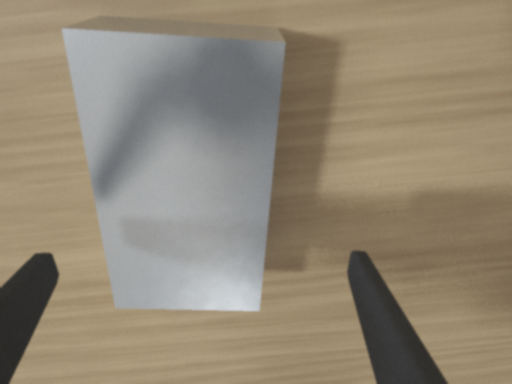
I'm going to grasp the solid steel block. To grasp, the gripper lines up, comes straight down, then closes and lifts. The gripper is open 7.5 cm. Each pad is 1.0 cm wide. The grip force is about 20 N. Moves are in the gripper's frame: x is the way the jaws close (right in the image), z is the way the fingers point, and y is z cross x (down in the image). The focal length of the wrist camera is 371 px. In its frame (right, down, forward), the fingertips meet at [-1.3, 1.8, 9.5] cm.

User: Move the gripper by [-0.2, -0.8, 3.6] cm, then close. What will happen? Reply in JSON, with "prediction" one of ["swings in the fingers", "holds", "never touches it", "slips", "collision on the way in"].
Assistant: {"prediction": "holds"}
